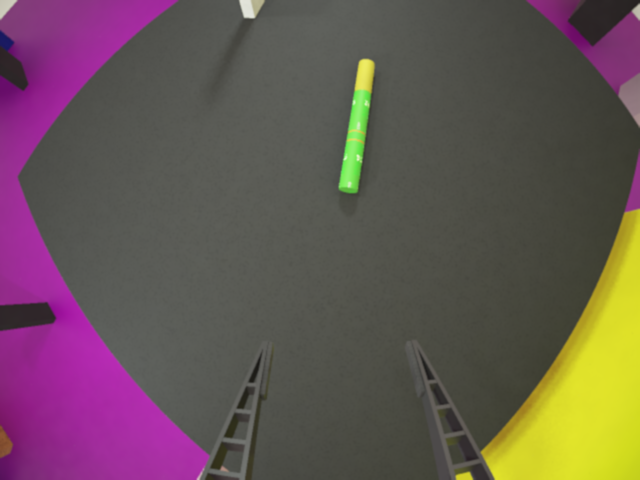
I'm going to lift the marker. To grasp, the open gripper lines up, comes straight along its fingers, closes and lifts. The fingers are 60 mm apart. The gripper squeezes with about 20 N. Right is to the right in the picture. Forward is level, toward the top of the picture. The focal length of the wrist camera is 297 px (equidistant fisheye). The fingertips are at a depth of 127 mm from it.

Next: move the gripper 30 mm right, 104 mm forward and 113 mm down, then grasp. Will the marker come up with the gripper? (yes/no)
yes

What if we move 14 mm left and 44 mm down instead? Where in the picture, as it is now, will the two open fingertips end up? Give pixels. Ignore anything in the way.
(261, 326) and (362, 328)

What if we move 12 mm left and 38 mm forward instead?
(246, 260) and (380, 261)

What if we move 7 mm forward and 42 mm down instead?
(284, 316) and (386, 316)

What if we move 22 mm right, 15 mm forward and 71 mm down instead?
(322, 298) and (407, 298)

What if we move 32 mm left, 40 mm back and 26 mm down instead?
(226, 396) and (332, 402)

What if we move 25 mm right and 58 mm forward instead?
(330, 215) and (453, 218)

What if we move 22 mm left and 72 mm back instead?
(238, 467) and (354, 472)

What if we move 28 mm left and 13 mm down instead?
(223, 335) and (342, 340)
